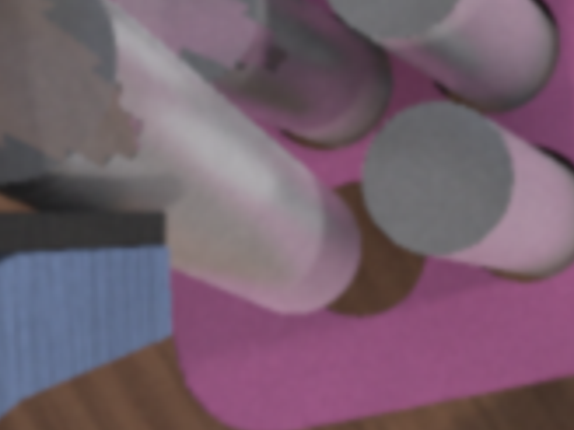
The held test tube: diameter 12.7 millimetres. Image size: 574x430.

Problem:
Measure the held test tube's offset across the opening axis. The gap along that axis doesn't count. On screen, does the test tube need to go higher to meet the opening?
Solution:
Yes
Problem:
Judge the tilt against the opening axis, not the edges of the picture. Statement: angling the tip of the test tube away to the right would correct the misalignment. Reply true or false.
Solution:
true
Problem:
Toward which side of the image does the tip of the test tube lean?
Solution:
Left
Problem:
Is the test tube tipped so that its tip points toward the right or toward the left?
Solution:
Its tip points toward the left.
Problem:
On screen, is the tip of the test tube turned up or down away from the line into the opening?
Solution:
down
